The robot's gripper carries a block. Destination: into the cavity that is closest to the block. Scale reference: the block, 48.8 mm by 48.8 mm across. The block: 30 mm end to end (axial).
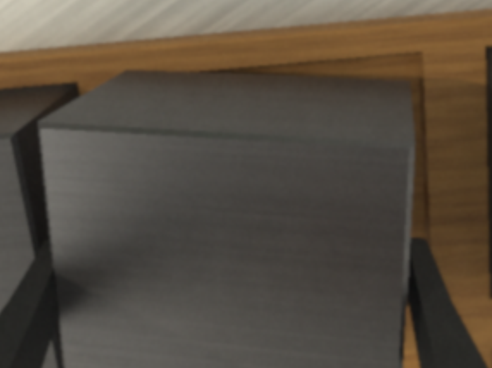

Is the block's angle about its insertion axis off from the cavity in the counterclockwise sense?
No.

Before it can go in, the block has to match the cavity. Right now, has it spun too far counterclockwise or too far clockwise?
clockwise

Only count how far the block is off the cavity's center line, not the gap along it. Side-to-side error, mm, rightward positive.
-4.9 mm

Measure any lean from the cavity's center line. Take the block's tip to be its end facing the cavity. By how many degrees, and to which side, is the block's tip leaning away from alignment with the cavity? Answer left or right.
9 degrees, right
